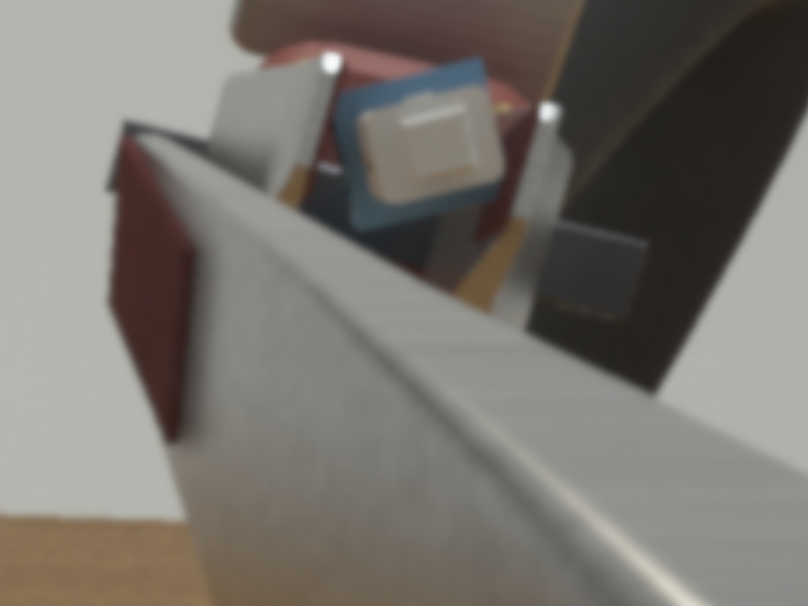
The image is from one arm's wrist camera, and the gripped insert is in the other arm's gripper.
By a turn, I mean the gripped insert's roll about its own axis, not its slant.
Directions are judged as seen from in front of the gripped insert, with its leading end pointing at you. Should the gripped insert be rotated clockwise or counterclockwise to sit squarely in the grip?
clockwise
